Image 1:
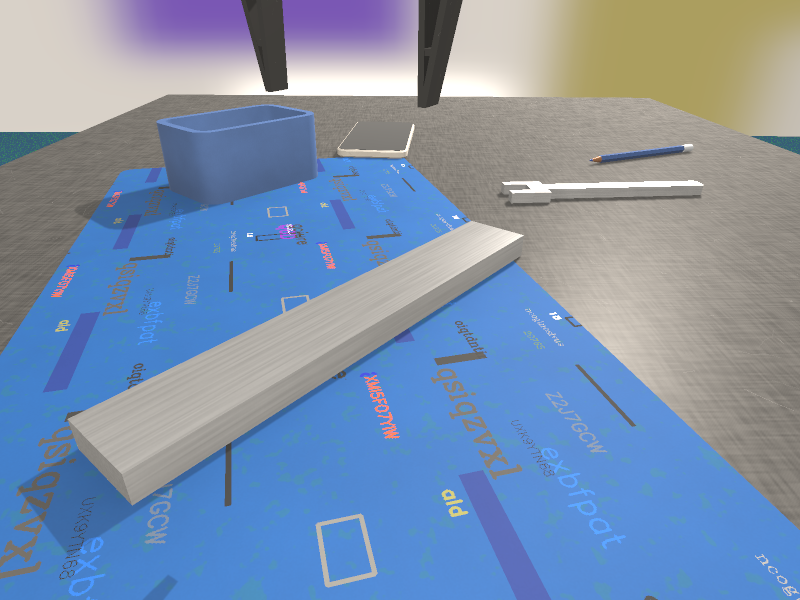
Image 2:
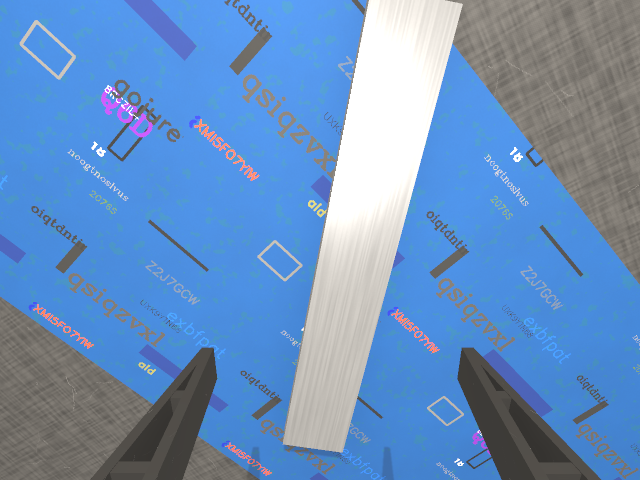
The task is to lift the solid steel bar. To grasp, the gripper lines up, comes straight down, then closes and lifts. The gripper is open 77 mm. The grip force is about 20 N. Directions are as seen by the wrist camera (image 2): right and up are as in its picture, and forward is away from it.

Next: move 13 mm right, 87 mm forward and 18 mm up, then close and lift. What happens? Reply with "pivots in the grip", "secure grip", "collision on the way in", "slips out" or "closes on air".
closes on air

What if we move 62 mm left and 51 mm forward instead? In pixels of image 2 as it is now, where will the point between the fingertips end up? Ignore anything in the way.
[193, 327]

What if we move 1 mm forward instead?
[337, 362]

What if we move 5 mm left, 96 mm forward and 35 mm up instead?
[320, 247]
